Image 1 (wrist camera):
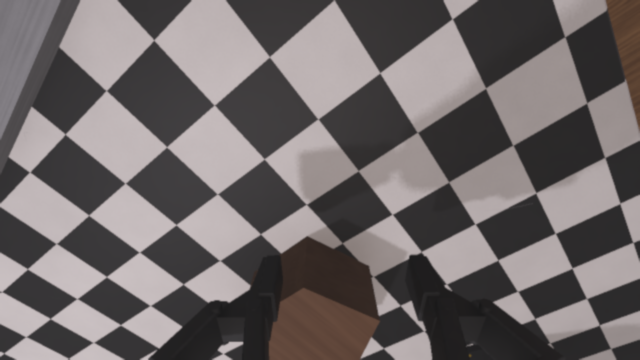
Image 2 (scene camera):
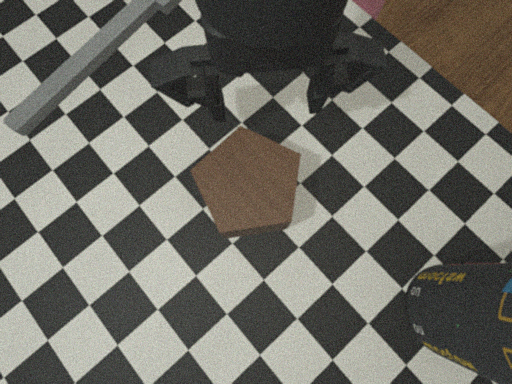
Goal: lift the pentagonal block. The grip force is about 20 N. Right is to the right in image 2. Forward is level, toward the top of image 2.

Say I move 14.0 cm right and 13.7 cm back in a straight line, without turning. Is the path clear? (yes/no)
no
